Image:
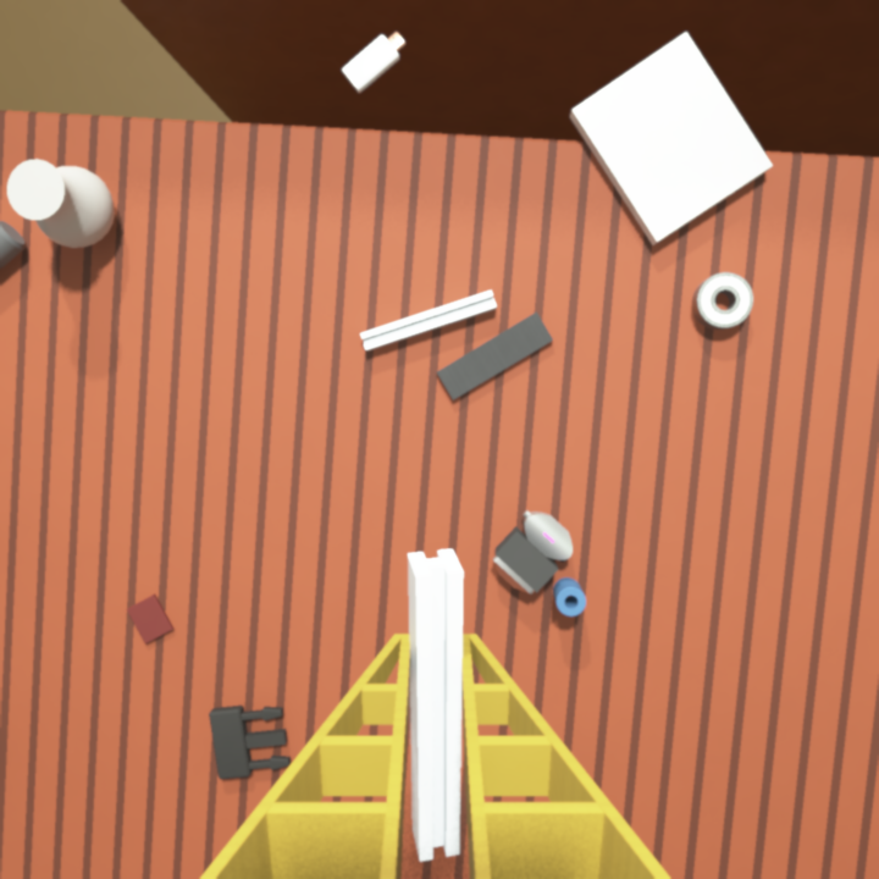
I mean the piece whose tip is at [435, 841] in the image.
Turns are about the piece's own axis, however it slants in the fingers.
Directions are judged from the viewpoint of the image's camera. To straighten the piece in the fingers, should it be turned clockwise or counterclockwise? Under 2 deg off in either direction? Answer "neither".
Clockwise
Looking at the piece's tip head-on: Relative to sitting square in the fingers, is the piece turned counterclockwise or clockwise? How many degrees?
12 deg clockwise
